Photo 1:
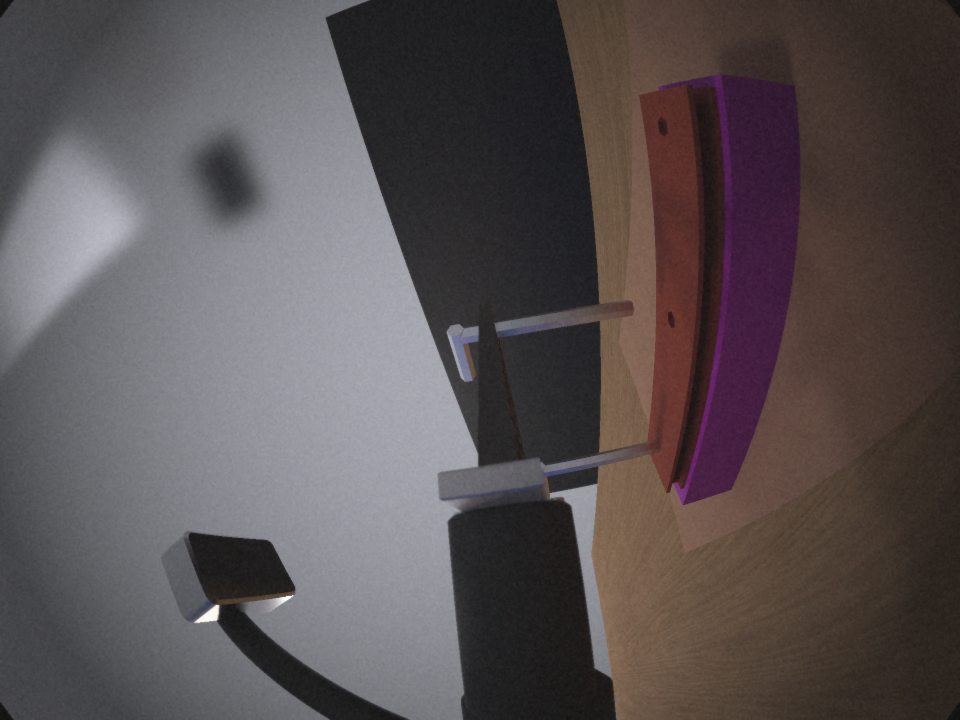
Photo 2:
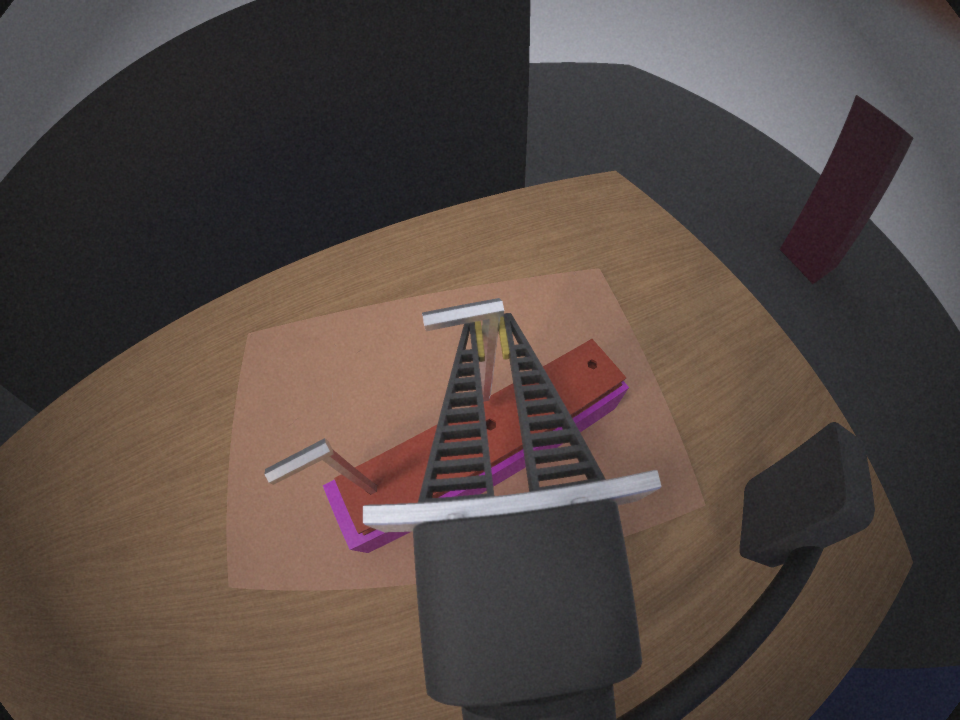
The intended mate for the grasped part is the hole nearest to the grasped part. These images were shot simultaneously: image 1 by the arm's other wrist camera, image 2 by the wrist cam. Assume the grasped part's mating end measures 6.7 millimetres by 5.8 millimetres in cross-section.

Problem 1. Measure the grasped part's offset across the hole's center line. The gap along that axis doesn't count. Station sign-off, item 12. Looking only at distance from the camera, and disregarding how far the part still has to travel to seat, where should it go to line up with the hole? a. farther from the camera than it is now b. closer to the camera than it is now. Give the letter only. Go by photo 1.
b
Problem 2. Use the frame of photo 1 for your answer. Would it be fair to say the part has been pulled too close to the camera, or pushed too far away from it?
pushed
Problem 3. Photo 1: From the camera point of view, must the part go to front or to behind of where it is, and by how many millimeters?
To front, 7.2 mm
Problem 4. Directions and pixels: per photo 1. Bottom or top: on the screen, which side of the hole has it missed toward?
top
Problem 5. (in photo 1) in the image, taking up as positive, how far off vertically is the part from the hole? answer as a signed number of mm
+7.5 mm
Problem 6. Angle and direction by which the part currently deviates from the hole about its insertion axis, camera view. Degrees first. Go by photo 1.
15.5° clockwise
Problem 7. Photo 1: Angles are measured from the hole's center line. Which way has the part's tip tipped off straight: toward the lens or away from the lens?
Away from the lens, by 3.5°.
